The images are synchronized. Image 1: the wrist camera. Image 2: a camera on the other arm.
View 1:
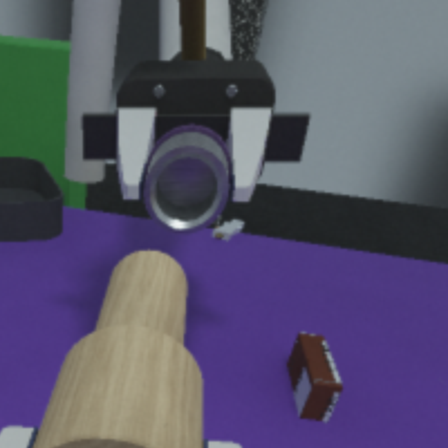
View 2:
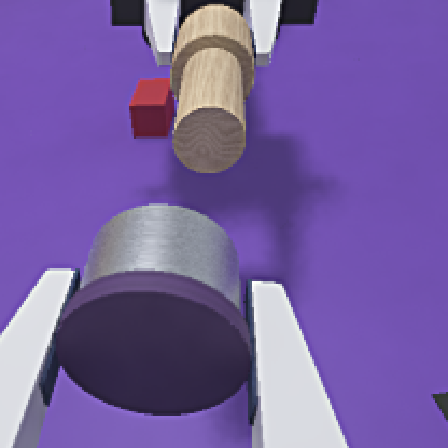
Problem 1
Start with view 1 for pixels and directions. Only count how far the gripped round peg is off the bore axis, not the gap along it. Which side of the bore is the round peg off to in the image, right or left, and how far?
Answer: Left, 8 mm
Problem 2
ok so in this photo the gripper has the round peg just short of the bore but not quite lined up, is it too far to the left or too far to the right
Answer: too far to the left
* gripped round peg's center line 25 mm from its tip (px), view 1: x=139, y=331
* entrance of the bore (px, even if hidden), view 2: x=163, y=266
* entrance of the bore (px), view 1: x=185, y=192
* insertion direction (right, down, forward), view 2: [-0.13, 0.68, -0.72]
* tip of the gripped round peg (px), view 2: x=208, y=141
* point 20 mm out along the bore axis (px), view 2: x=170, y=210
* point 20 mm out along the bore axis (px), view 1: x=184, y=210
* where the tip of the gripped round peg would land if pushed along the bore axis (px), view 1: x=161, y=209
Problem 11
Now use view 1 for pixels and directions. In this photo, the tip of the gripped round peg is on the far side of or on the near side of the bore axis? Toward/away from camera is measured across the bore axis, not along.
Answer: far side
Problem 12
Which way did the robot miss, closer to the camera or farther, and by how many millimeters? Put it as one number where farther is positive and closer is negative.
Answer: +7 mm
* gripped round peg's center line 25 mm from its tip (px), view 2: x=210, y=106
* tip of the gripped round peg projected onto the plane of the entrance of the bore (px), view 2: x=202, y=290
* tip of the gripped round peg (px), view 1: x=147, y=288
